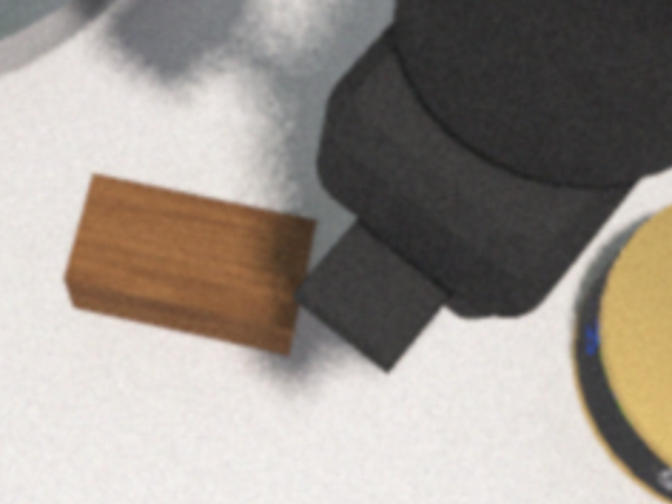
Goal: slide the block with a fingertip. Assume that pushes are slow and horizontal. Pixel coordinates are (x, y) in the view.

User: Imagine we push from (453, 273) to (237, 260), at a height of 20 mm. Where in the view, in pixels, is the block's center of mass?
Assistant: (191, 265)

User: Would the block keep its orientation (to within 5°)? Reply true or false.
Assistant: true
